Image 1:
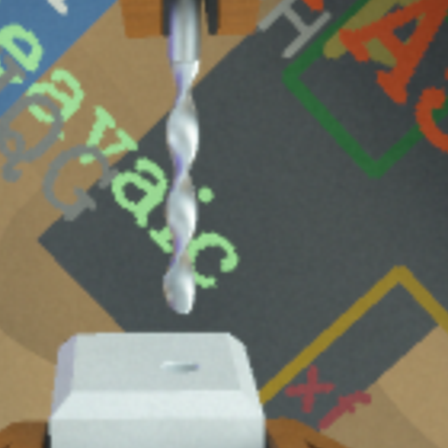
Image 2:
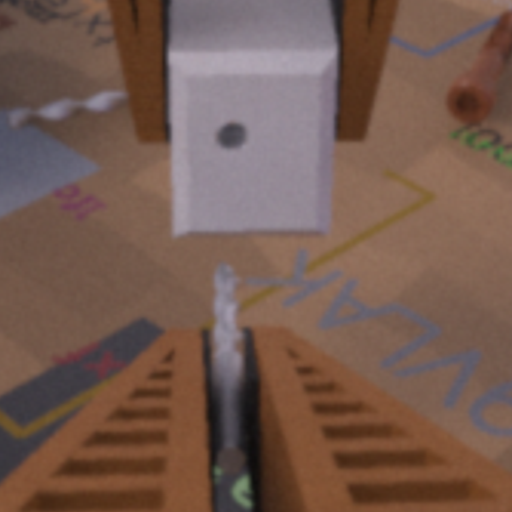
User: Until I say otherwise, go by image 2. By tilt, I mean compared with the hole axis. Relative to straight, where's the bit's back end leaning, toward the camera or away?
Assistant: It's leaning toward the camera.
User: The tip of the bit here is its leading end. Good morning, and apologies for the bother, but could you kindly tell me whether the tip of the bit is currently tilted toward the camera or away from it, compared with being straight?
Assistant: Away
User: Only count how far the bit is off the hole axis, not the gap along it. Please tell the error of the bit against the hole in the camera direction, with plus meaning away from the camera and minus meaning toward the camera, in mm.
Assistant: +20.2 mm
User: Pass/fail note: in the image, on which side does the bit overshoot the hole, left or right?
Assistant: Left
